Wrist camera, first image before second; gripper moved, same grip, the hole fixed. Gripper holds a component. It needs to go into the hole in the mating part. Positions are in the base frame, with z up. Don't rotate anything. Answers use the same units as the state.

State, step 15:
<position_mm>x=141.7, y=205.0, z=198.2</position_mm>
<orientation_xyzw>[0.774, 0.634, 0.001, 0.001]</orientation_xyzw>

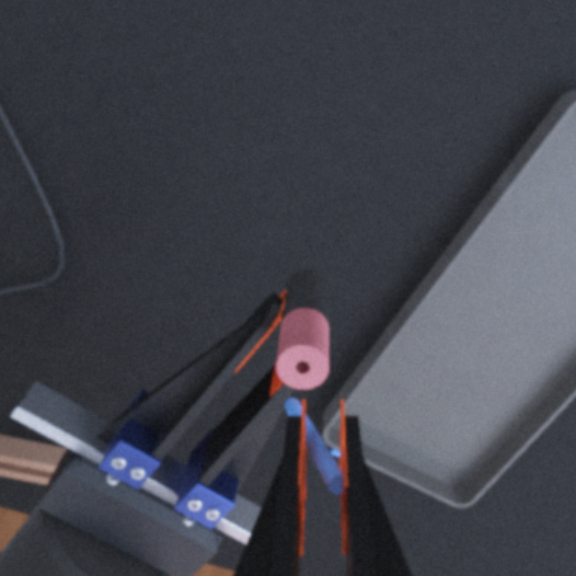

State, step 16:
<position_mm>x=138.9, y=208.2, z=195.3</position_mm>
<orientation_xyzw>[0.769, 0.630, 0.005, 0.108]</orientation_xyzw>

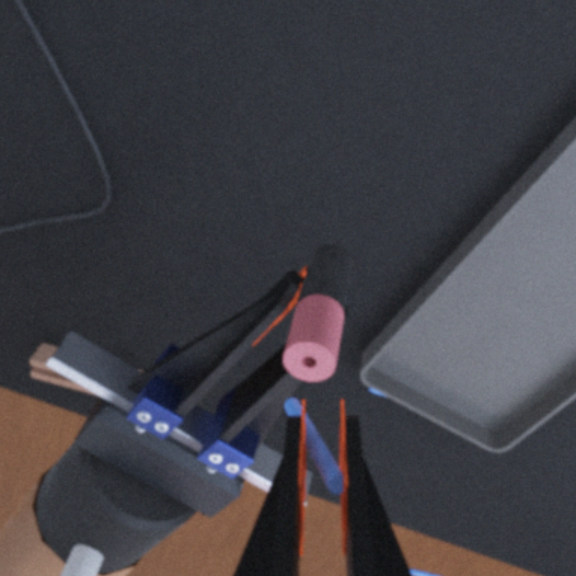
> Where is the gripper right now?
x=138.9, y=208.2, z=195.3

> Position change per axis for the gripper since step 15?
x=-2.8, y=3.2, z=-2.9

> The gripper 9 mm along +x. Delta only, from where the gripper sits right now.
x=9.0, y=0.0, z=0.0
